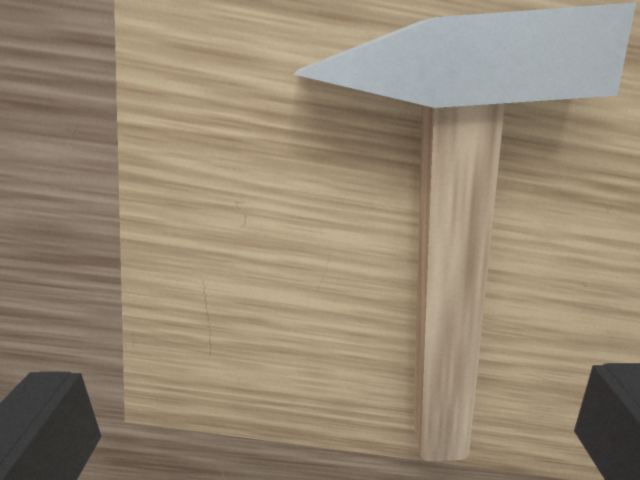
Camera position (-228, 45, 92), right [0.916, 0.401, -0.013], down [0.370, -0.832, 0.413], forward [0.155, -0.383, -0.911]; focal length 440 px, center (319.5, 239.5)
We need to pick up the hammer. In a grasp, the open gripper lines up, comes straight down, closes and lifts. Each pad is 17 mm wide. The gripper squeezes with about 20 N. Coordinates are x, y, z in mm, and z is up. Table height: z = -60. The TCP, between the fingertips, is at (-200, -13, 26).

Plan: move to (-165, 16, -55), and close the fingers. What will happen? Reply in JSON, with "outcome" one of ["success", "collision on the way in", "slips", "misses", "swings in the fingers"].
{"outcome": "success"}

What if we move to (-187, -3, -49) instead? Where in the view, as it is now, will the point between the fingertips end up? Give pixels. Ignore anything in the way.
(377, 232)

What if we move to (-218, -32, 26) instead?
(221, 436)

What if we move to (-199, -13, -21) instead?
(334, 283)

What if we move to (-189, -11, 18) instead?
(384, 379)
